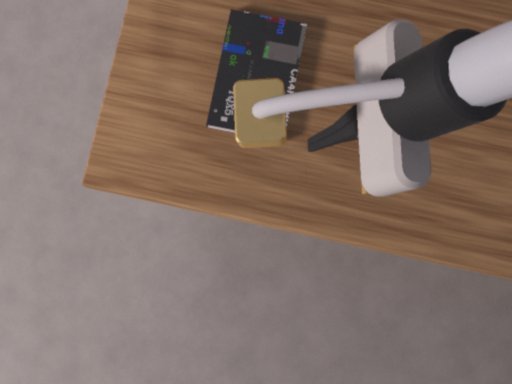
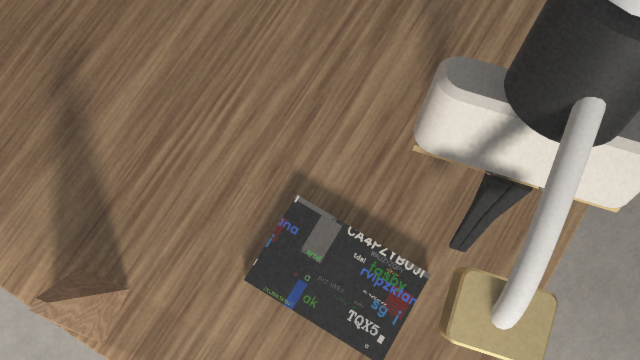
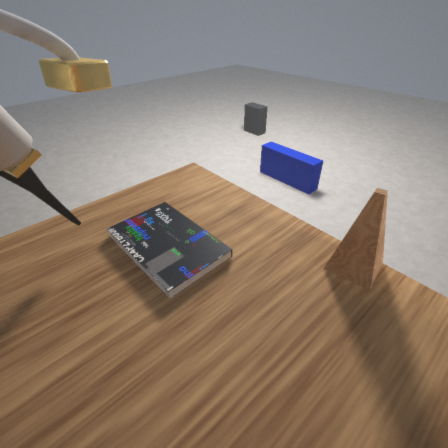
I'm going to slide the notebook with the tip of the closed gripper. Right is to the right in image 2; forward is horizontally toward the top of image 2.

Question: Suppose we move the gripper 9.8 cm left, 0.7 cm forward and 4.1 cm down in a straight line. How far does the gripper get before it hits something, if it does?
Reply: About 5.7 cm
